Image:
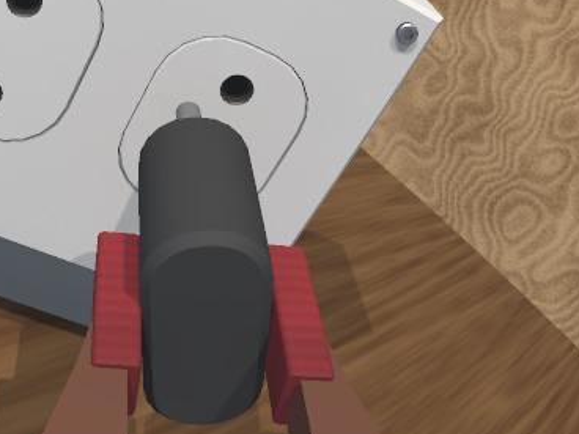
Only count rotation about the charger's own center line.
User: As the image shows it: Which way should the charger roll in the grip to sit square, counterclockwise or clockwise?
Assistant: Clockwise

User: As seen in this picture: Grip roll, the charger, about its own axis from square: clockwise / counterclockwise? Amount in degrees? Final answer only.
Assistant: 8° counterclockwise

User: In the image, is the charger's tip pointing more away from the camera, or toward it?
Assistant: Away

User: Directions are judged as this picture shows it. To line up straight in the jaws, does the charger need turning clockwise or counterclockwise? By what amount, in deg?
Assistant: 8° clockwise
